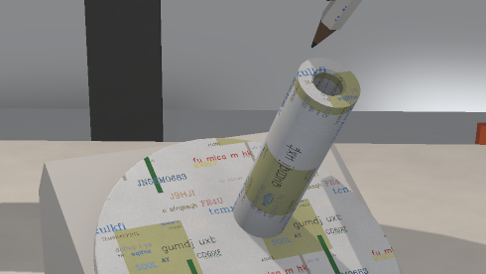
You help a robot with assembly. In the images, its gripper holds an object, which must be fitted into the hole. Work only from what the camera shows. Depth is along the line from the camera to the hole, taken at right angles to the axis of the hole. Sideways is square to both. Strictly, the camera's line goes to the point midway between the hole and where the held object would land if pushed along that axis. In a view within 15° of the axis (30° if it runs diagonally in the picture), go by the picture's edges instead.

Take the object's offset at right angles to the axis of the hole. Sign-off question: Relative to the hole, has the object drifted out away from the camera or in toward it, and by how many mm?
Out away from the camera, 10 mm
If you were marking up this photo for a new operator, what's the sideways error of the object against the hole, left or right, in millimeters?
Left, 11 mm
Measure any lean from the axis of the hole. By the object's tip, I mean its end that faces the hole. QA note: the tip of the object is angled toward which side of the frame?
Left
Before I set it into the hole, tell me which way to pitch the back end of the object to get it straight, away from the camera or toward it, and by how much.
Away from the camera by 3°
